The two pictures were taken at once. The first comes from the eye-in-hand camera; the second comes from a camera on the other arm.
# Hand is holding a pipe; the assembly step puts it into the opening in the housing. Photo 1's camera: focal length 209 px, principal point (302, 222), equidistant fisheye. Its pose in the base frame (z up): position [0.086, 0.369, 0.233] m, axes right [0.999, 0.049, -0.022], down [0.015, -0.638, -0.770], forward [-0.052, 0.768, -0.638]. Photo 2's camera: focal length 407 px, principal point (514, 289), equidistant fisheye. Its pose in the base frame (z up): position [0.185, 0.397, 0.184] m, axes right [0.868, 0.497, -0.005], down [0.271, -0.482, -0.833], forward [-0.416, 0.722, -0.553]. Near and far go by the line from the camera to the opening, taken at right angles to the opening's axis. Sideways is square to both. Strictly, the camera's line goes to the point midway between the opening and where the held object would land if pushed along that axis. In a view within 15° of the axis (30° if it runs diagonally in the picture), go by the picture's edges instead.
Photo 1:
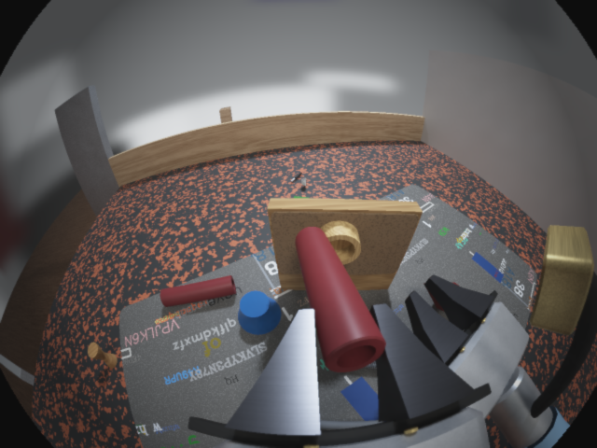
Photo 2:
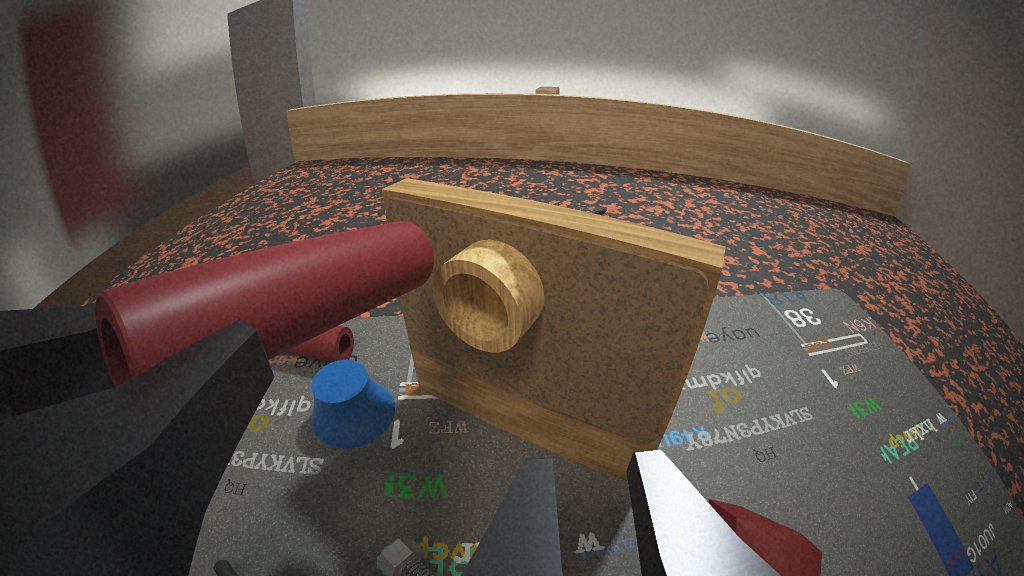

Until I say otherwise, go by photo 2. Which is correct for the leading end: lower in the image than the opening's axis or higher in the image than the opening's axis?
higher
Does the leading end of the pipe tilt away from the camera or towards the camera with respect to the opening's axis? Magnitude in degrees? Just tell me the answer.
away, 21°
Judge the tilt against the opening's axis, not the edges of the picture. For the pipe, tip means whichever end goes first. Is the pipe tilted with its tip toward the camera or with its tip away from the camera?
It's tilted 21° with its tip away from the camera.
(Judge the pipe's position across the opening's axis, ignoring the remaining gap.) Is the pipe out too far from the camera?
Yes
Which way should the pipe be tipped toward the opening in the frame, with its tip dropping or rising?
rising
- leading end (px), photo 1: (311, 241)
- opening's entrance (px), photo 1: (338, 251)
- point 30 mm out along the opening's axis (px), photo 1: (341, 278)
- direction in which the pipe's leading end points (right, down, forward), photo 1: [-0.14, -0.35, 0.92]
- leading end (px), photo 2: (403, 255)
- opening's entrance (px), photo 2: (474, 308)
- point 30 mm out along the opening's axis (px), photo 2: (424, 354)
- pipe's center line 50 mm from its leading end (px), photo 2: (309, 287)
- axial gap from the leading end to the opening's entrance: 8.2 mm
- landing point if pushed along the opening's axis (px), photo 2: (417, 246)
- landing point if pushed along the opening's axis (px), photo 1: (311, 234)
